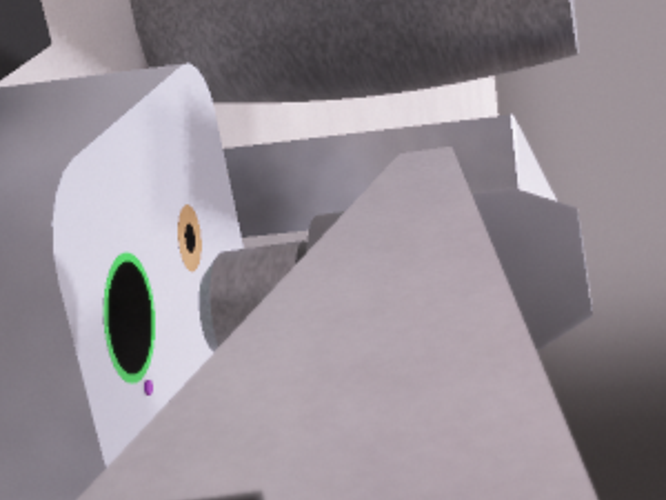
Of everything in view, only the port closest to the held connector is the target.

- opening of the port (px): x=130, y=317
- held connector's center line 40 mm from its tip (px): x=547, y=266
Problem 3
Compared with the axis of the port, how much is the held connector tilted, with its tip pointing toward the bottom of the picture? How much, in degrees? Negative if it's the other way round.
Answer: 2
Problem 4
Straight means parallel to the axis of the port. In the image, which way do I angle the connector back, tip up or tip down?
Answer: Tip up
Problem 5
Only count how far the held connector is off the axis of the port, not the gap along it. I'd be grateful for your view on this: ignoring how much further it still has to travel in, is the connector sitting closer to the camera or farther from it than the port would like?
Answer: closer
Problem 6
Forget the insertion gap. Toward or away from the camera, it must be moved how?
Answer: Away from the camera
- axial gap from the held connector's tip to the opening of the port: 0.013 m
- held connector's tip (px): x=212, y=311
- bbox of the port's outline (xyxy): [107, 261, 152, 374]
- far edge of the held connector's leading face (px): x=224, y=310
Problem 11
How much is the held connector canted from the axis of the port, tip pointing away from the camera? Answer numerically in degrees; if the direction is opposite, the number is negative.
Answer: -1
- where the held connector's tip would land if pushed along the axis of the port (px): x=104, y=322
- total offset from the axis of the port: 0.008 m
